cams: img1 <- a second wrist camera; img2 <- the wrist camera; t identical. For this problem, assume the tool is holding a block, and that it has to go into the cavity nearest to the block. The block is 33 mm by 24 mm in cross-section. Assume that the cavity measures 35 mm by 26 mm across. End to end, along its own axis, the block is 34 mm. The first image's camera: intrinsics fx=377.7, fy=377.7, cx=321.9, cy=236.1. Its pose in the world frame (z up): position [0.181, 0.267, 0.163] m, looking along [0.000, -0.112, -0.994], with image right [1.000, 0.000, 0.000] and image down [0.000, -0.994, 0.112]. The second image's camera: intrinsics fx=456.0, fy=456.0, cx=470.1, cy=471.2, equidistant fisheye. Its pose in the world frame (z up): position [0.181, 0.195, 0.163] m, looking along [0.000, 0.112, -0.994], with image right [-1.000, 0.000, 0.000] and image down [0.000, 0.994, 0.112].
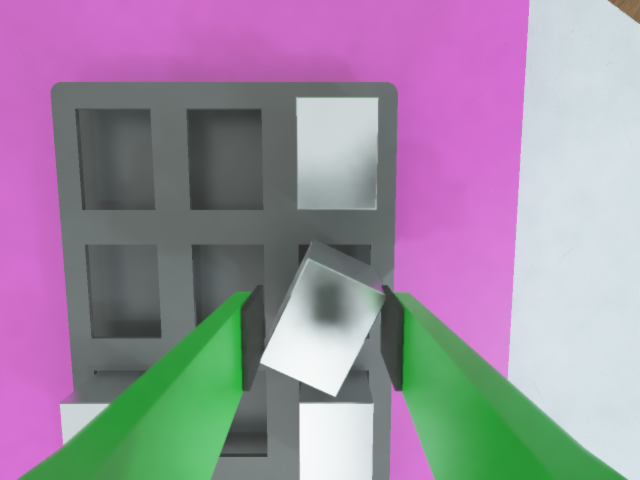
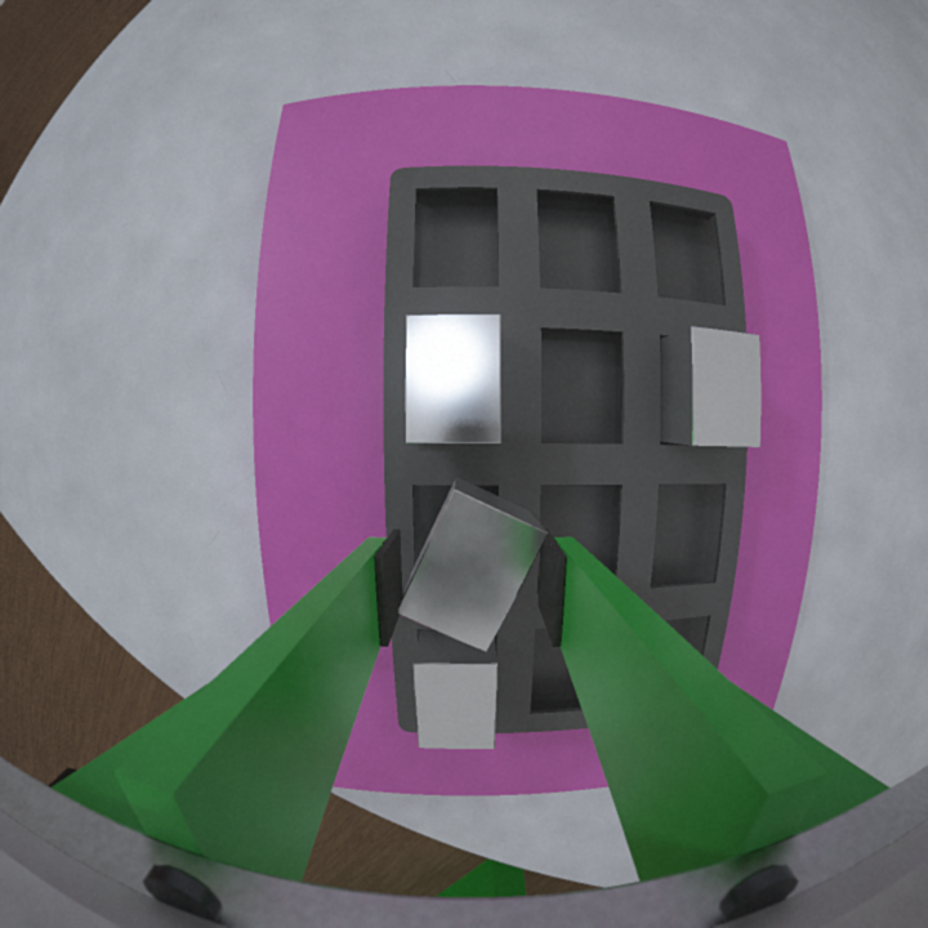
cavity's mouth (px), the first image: [334, 292]
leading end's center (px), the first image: [323, 293]
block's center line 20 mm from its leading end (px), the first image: [322, 312]
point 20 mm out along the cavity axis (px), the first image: [336, 308]
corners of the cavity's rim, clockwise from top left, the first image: [298, 244], [370, 244], [369, 338], [299, 338]
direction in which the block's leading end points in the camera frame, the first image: [0.01, -0.15, 0.99]
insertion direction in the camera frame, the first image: [0.00, -0.11, 0.99]
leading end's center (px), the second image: [469, 542]
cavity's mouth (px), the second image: [456, 541]
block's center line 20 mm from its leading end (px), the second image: [470, 559]
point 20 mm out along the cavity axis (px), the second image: [453, 561]
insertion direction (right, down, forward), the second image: [0.00, -0.11, 0.99]
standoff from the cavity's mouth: 1.2 mm
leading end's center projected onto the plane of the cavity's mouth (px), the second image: [469, 541]
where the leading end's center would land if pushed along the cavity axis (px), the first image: [323, 292]
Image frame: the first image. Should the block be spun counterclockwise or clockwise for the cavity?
Counterclockwise
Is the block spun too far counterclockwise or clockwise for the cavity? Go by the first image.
Clockwise
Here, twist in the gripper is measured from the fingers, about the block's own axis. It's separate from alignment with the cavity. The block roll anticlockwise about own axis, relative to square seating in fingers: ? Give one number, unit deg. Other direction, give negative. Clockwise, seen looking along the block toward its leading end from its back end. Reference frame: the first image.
-25
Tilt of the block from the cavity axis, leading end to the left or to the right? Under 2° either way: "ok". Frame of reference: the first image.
ok
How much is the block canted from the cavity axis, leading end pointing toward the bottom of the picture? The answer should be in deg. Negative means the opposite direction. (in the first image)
-2
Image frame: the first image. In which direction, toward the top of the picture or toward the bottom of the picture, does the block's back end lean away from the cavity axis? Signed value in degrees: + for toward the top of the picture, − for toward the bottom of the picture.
-2
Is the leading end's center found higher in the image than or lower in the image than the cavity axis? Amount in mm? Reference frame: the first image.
0.0 mm
